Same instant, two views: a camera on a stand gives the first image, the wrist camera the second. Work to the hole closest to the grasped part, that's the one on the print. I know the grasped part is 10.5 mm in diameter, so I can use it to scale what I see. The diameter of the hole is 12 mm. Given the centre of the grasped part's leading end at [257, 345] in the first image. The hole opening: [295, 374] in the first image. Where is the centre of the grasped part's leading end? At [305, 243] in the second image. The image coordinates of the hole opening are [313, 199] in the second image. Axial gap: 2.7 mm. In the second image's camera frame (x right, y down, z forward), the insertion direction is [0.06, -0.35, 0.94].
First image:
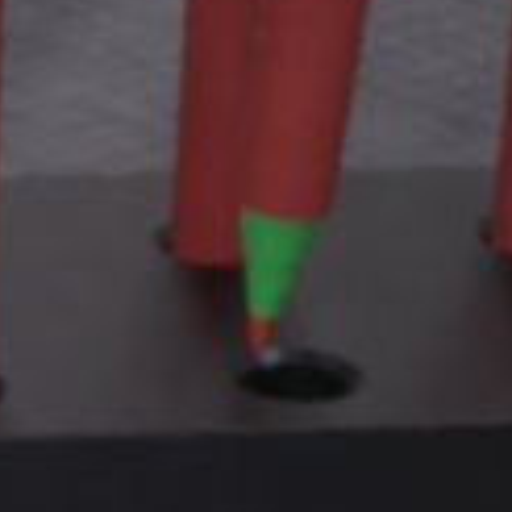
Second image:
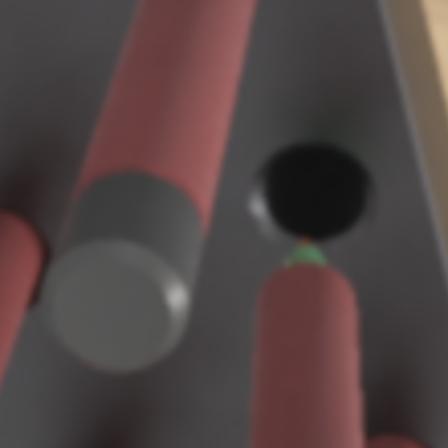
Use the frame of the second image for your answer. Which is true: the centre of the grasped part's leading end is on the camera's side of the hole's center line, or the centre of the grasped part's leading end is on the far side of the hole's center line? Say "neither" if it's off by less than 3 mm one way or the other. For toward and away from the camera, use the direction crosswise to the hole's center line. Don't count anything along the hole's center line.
Far side
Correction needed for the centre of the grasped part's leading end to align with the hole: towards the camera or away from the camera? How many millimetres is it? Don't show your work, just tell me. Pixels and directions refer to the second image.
Towards, 4.2 mm
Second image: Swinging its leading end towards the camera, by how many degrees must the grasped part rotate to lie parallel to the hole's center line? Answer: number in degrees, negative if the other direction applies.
5
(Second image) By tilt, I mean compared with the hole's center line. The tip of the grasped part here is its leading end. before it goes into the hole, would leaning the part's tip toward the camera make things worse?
no
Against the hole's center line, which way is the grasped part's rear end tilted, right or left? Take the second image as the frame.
Right
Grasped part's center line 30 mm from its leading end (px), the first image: [302, 82]
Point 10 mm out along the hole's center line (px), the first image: [302, 286]
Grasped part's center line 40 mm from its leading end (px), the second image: [305, 408]
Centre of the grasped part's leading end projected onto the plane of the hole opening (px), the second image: [306, 232]
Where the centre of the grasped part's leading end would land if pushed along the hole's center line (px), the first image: [255, 369]
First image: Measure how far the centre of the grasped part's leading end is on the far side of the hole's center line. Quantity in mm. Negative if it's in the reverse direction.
0.7
